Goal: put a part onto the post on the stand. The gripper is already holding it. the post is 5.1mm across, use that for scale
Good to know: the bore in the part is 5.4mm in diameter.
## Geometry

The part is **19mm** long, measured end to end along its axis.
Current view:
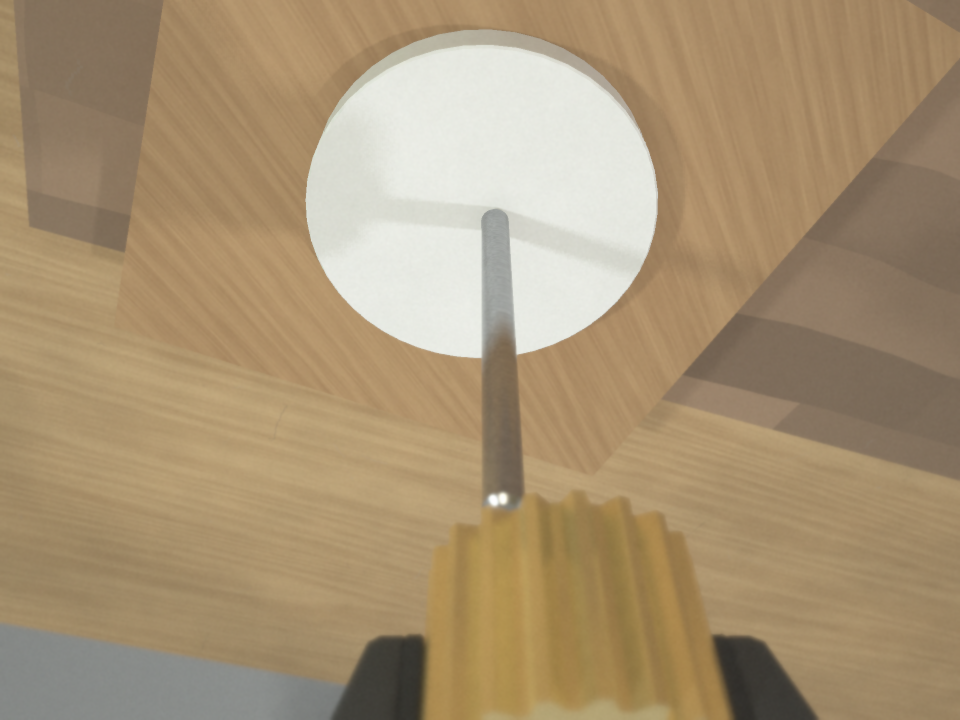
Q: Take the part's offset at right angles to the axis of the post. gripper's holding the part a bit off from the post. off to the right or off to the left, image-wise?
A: to the right

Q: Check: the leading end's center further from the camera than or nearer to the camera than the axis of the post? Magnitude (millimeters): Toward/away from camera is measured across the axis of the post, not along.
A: 0.9 mm nearer

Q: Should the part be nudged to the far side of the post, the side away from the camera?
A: Yes
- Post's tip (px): [504, 512]
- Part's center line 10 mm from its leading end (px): [567, 665]
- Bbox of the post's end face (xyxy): [487, 502, 520, 522]
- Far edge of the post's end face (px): [505, 522]
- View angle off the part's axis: 58°
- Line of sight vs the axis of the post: 53°

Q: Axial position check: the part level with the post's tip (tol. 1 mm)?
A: No
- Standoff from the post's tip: 8.6 mm
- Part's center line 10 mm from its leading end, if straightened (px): [567, 665]
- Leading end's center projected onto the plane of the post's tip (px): [552, 505]
